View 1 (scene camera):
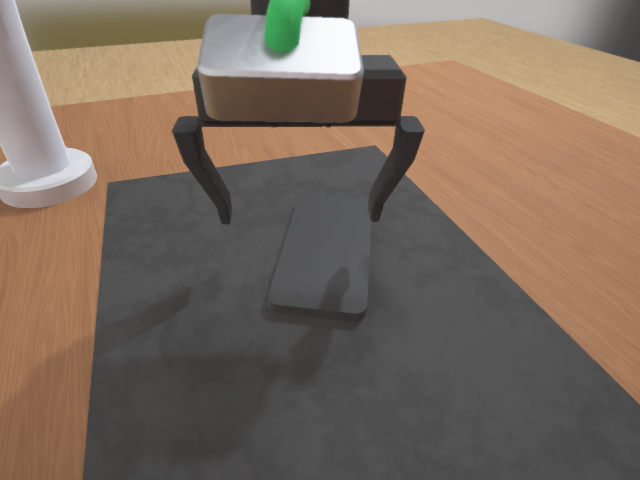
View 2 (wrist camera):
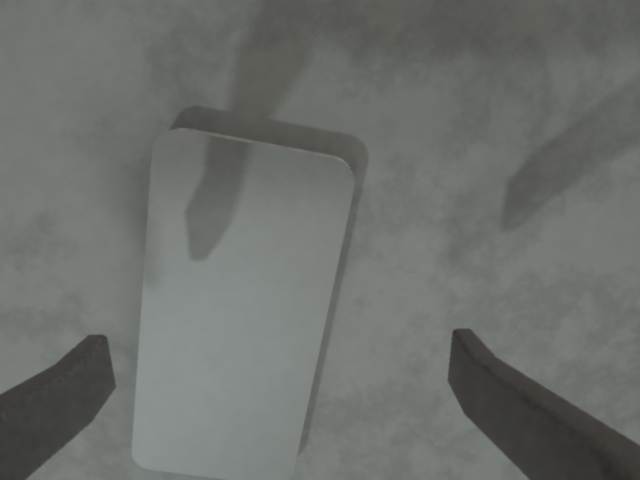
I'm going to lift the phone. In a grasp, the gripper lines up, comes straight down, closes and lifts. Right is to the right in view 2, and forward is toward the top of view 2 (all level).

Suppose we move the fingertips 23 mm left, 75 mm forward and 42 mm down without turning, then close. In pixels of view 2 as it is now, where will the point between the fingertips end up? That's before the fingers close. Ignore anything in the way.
[218, 107]

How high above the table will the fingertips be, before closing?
4 mm

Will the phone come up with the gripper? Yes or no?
No

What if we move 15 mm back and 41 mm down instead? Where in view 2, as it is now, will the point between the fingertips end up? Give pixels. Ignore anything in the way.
[289, 333]
